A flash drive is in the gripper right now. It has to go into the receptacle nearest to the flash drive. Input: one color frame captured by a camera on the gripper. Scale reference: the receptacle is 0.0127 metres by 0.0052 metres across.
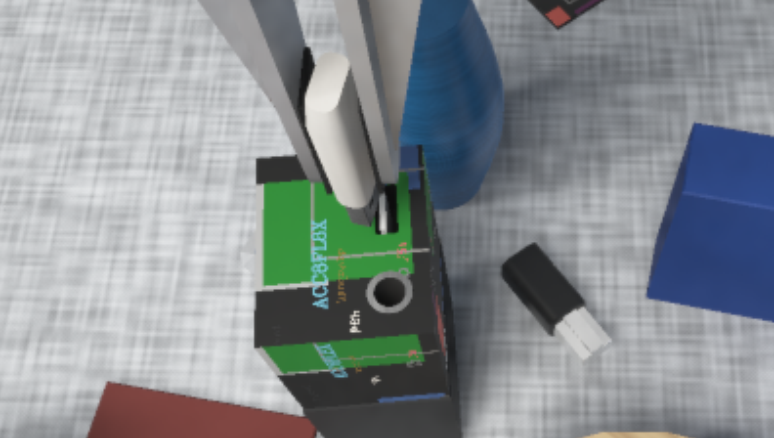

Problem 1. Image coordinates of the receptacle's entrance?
[385, 209]
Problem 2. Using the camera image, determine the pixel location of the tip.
[368, 200]
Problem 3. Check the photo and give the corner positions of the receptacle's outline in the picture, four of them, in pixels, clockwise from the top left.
[373, 185], [396, 183], [398, 232], [375, 234]
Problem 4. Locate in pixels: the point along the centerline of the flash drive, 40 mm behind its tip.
[335, 104]
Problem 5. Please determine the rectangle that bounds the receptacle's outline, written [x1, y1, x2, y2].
[373, 183, 398, 234]
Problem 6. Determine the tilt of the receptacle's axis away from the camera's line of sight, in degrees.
31°
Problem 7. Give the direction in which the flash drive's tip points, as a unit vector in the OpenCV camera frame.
[-0.01, 0.22, 0.98]
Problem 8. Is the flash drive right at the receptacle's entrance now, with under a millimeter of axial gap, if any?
No
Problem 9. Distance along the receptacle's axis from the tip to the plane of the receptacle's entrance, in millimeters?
4.4 mm
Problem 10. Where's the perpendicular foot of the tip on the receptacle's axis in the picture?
[383, 198]
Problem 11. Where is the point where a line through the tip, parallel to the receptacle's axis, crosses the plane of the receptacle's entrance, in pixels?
[371, 211]
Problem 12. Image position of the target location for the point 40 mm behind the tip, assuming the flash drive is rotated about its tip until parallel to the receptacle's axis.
[331, 82]
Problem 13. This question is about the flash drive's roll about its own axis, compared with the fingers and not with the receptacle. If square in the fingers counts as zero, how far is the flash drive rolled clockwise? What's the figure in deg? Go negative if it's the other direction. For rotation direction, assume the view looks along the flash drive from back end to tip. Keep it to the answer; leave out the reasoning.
14
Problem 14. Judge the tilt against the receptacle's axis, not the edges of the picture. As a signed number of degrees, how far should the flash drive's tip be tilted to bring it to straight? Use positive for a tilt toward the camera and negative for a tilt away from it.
+7°
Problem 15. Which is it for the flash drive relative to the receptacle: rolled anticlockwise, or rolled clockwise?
Clockwise
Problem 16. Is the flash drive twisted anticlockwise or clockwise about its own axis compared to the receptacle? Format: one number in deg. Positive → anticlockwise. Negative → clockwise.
-19
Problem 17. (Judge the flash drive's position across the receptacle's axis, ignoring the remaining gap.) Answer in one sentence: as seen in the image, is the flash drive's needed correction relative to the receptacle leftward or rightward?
Its needed correction is rightward.
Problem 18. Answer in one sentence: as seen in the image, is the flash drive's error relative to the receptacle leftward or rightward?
Its error is leftward.
